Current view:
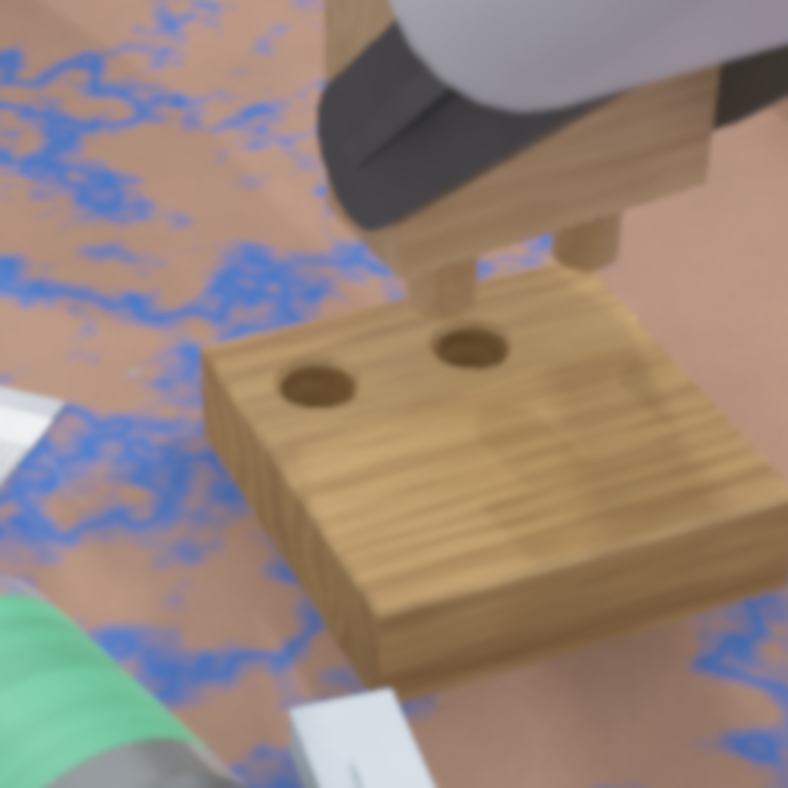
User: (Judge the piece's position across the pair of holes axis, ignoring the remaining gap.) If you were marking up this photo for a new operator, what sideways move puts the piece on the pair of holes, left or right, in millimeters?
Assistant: Left, 14 mm
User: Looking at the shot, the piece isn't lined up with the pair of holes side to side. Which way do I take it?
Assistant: Left
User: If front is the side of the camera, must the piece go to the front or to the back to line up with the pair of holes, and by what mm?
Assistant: To the front, 6 mm.
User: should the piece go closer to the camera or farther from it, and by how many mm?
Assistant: closer to the camera, 6 mm
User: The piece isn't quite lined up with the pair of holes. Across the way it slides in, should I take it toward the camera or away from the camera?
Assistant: toward
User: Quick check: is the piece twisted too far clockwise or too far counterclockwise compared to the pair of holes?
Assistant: counterclockwise
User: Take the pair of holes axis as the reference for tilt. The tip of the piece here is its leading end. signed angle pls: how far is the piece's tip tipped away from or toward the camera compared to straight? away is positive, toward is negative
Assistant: +2°
